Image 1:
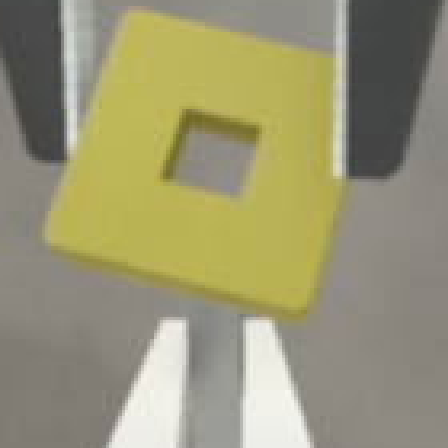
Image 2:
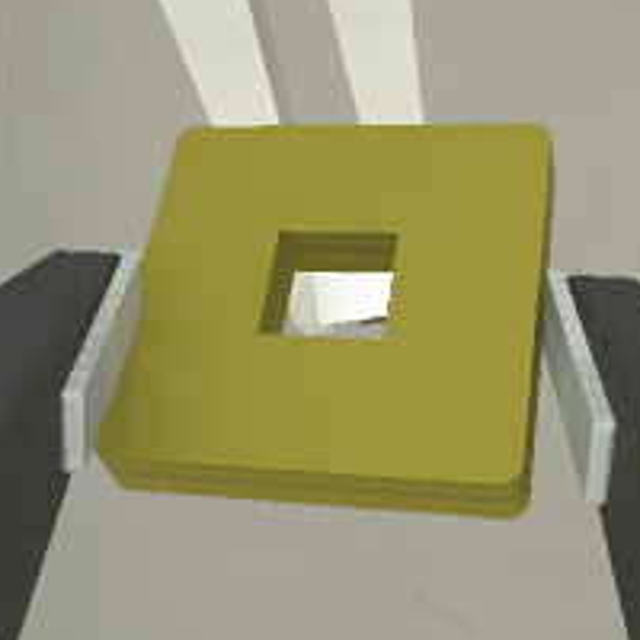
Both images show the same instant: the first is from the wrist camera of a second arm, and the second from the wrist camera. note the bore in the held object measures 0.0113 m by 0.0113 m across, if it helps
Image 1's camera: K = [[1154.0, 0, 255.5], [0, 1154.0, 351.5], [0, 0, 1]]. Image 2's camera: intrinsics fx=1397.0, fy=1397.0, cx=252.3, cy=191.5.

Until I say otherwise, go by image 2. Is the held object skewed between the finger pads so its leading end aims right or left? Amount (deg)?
12° right

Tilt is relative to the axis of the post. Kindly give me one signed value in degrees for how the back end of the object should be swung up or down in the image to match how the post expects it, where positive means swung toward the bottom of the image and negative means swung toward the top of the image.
+33°

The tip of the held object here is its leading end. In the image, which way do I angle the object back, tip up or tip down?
Tip up

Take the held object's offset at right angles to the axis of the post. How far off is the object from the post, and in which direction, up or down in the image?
4.2 mm down

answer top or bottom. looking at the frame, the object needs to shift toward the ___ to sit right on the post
top

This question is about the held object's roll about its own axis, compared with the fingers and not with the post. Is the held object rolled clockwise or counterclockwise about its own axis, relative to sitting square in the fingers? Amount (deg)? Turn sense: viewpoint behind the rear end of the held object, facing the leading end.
7° clockwise

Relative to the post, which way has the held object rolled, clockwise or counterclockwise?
Clockwise
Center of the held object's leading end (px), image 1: (215, 173)
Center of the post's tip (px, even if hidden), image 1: (213, 270)
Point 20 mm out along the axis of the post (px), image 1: (208, 152)
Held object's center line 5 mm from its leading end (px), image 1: (212, 158)
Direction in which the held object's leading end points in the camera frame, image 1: [0.04, 0.27, 0.96]
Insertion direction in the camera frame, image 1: [0.01, 0.76, 0.65]
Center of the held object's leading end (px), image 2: (342, 323)
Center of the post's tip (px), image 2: (352, 280)
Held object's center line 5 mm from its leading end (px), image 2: (332, 293)
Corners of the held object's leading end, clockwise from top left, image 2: (198, 167), (557, 168), (528, 523), (110, 490)
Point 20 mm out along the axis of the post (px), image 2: (331, 276)
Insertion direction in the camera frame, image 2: [0.16, 0.08, 0.98]
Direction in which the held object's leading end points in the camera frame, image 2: [0.24, 0.61, 0.76]
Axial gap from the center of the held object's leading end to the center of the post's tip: 0.0141 m
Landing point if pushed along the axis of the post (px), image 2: (356, 321)
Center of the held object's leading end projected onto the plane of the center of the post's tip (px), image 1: (218, 254)

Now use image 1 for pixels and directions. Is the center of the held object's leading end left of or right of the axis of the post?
Right

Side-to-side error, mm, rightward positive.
0.8 mm

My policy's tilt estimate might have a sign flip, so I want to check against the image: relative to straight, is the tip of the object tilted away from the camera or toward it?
The tip is tilted away from the camera.
